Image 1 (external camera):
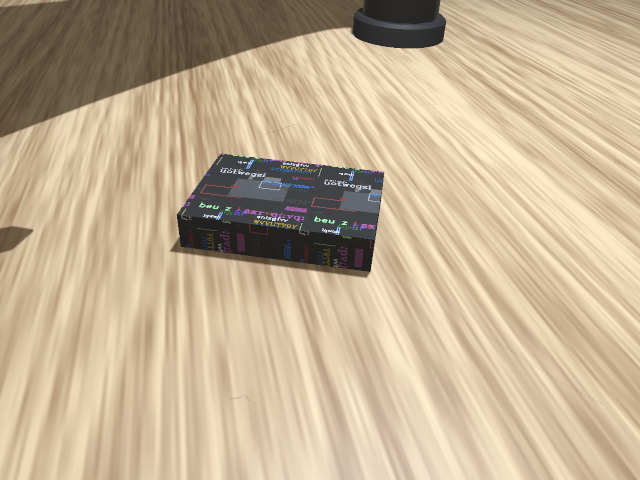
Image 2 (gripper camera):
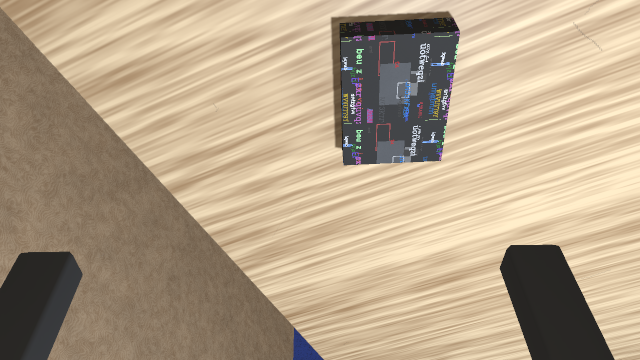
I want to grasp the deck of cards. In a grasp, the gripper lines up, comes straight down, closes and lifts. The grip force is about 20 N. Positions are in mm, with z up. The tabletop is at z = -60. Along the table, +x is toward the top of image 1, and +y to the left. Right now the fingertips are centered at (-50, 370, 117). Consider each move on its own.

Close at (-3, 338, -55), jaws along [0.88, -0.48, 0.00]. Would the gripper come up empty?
Yes

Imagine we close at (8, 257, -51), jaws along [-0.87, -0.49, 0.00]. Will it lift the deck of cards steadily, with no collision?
No.

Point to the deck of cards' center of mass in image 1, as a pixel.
(288, 207)
